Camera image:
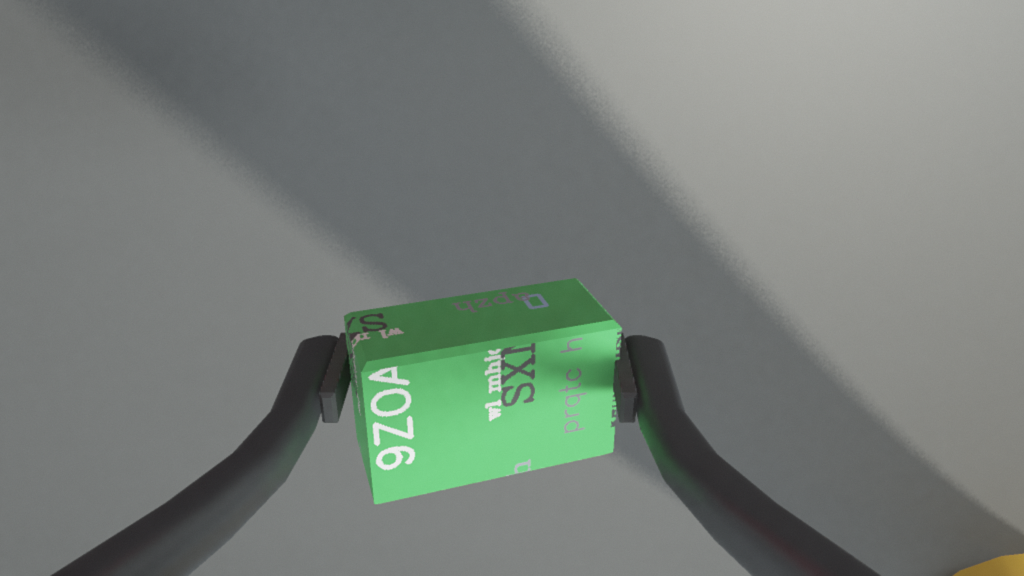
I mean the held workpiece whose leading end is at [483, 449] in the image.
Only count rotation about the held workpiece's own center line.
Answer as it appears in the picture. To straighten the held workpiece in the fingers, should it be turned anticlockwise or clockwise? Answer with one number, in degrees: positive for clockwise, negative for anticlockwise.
18

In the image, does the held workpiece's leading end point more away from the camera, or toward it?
away

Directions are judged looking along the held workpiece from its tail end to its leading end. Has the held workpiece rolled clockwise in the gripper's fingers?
no

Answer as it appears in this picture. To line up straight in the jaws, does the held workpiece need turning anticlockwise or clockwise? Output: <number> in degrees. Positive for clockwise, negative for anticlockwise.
18
